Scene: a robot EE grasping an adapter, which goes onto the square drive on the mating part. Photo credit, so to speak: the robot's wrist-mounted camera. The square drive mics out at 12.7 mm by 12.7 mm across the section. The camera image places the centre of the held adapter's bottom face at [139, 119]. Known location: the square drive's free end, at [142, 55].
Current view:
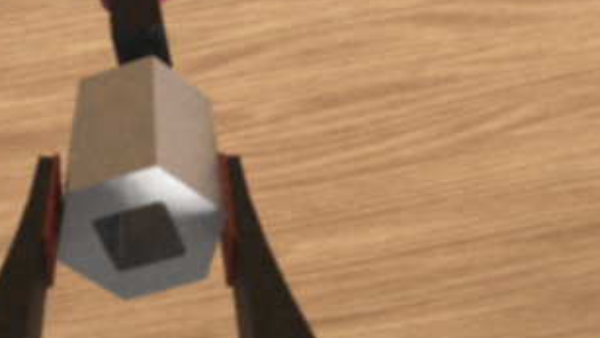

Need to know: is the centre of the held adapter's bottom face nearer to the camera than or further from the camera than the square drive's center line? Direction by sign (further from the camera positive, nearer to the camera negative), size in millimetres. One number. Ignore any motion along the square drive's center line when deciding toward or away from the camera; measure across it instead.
0.2
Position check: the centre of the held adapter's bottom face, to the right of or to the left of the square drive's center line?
Left
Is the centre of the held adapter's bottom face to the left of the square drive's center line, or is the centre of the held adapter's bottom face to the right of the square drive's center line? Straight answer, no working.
Left
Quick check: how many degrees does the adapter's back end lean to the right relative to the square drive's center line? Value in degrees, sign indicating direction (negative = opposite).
-4
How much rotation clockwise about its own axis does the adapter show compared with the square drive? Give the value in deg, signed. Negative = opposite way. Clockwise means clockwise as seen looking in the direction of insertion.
-8
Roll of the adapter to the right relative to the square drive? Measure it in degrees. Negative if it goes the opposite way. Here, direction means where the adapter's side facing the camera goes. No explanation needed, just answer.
-8
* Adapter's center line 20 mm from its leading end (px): [139, 178]
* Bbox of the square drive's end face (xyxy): [116, 31, 168, 79]
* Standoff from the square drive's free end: 25.8 mm
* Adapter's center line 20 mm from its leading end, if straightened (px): [146, 177]
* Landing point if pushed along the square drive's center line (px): [131, 58]
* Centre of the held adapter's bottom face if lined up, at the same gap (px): [151, 116]
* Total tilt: 4°
